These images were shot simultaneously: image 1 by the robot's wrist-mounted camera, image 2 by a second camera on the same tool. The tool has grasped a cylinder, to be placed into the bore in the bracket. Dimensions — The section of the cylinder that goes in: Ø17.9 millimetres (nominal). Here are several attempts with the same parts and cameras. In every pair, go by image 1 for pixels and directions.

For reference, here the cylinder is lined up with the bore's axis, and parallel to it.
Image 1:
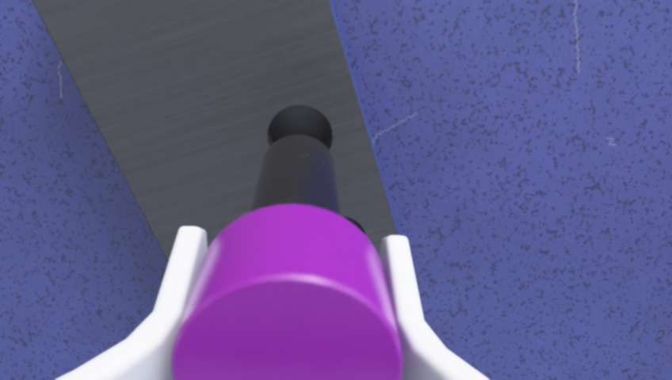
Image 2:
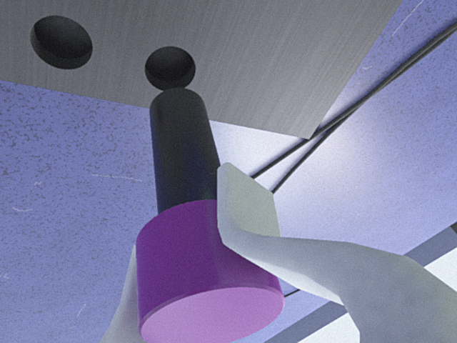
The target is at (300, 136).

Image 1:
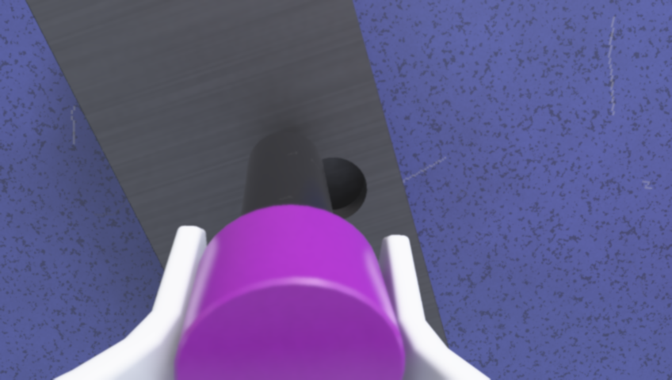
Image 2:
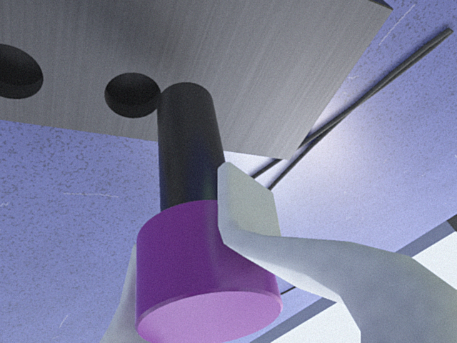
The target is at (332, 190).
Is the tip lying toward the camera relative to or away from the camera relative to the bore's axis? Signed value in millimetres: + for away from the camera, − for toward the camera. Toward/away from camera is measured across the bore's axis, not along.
-11.3
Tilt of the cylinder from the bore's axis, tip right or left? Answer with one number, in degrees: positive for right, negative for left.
-2
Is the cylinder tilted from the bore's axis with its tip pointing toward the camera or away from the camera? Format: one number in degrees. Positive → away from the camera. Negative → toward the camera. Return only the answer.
-3
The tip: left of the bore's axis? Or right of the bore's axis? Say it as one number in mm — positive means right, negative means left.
-11.7
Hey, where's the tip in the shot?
(285, 167)
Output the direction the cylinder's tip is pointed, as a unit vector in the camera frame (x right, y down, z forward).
[-0.10, -0.42, 0.90]

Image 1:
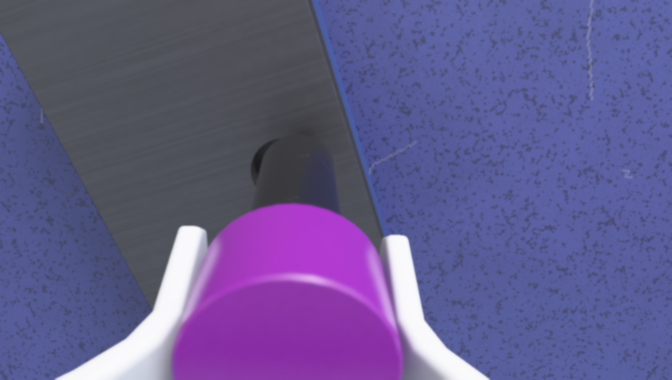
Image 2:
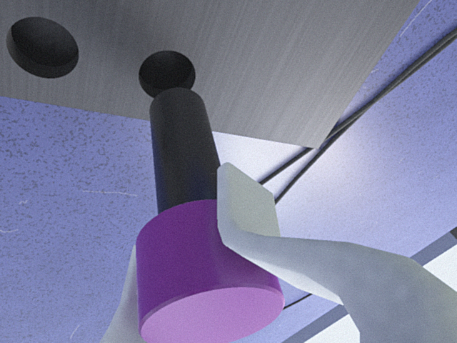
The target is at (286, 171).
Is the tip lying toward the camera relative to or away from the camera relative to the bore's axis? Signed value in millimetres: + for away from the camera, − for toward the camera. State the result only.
-5.4
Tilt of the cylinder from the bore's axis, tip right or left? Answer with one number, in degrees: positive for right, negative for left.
-2
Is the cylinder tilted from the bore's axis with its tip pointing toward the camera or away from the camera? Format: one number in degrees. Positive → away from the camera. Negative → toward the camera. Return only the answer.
0
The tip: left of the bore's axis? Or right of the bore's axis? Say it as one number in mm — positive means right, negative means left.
3.0
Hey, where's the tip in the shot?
(298, 170)
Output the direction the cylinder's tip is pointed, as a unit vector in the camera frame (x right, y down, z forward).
[-0.05, -0.41, 0.91]

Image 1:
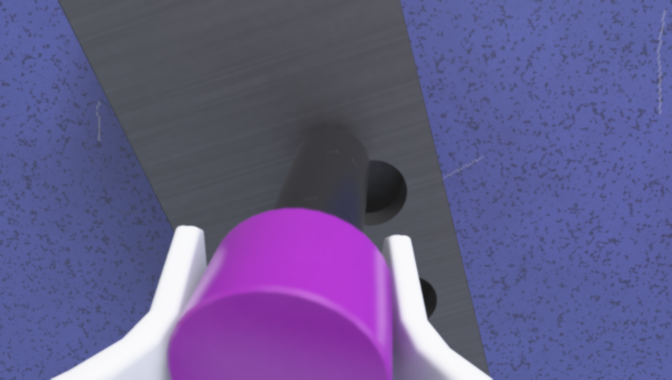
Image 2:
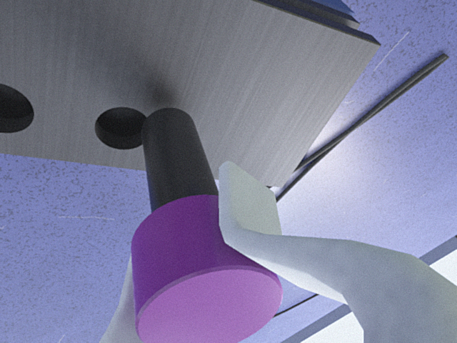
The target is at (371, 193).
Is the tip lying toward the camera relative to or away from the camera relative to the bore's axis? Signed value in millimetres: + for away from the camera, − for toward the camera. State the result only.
-12.6
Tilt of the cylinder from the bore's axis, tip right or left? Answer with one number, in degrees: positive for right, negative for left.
8
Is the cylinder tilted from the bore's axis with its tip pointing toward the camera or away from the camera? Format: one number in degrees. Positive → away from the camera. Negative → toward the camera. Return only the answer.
-1
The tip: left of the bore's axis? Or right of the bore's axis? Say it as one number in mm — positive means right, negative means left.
-8.2
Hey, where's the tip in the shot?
(332, 163)
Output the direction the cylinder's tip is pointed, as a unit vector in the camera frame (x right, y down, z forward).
[0.09, -0.45, 0.89]

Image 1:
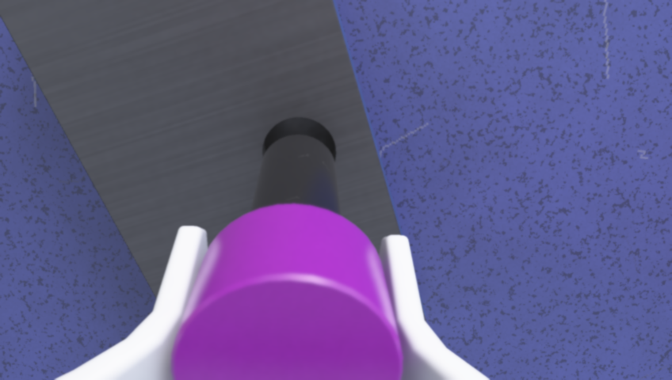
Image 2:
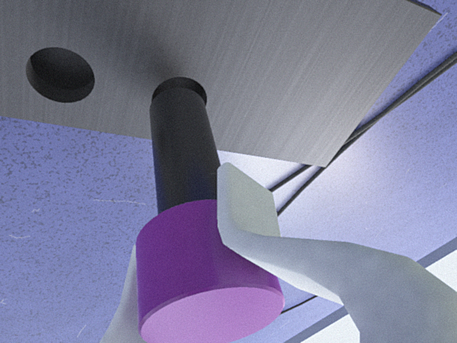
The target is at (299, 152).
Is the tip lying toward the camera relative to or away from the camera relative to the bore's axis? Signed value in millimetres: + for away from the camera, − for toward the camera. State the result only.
1.8
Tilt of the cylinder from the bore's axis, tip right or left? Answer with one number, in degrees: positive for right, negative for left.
0
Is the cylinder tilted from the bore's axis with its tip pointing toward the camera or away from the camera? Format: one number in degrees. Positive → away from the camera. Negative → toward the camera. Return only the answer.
0
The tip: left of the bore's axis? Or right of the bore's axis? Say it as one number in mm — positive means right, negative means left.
0.0
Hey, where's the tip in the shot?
(298, 170)
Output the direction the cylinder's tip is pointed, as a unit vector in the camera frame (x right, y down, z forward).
[-0.05, -0.41, 0.91]

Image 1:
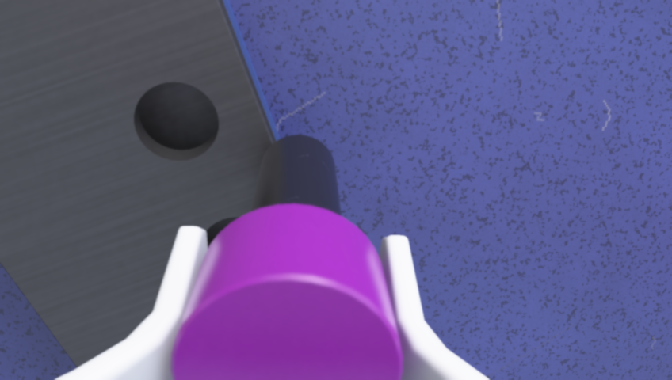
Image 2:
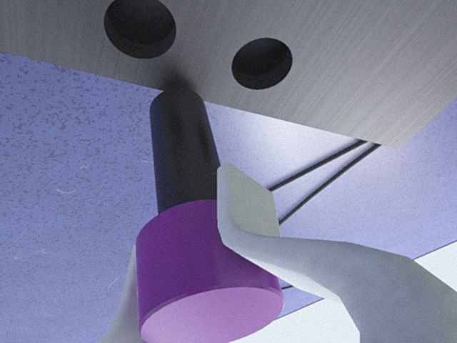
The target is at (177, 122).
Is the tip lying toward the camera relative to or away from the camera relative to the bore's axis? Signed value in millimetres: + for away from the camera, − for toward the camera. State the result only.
11.9
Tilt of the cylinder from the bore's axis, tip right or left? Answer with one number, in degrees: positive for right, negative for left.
8
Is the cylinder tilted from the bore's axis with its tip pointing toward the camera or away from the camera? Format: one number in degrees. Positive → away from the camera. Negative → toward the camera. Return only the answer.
0
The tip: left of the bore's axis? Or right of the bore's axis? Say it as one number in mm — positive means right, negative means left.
27.2
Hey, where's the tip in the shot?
(298, 170)
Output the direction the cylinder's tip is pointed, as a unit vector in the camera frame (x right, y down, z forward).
[-0.05, -0.41, 0.91]
